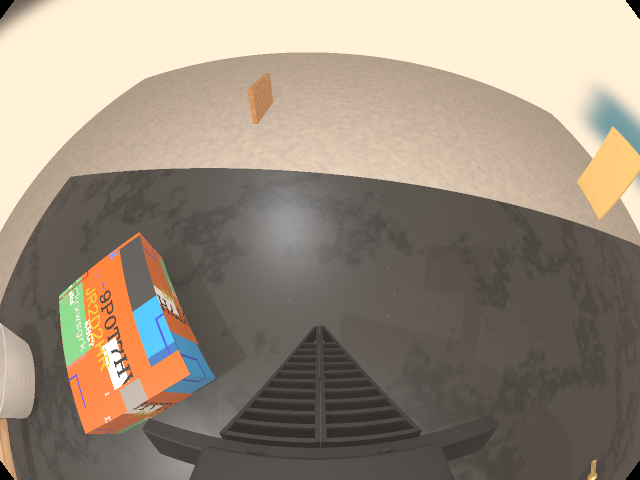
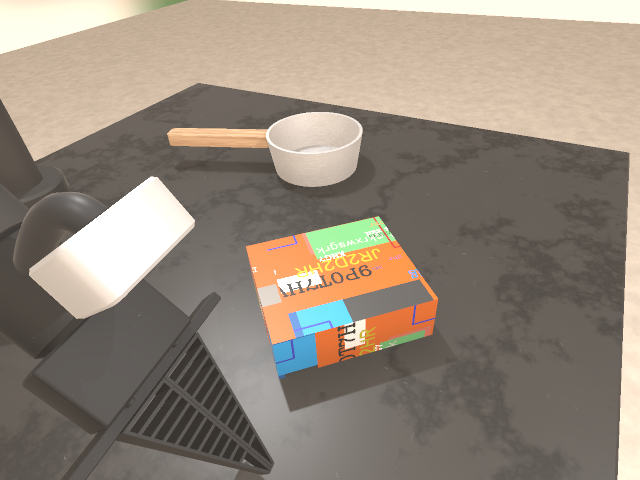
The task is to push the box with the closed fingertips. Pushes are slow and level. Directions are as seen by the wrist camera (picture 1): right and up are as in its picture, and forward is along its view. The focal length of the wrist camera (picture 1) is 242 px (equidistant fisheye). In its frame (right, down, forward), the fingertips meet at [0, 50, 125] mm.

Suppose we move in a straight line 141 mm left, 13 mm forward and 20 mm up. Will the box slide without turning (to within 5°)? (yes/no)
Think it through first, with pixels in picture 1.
The push goes from [319, 332] to [129, 281].
In picture 1, it goes mostly left.
The center of mass is at [119, 336]. Projected to the push's height, it's at [109, 331].
The push's line passes above the center of mass.
Pushing left, above the center of mass, turns it counterclockwise.
Answer: no

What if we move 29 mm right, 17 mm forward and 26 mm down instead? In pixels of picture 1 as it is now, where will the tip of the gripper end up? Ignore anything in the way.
[364, 358]

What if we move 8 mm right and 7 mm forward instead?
[334, 327]
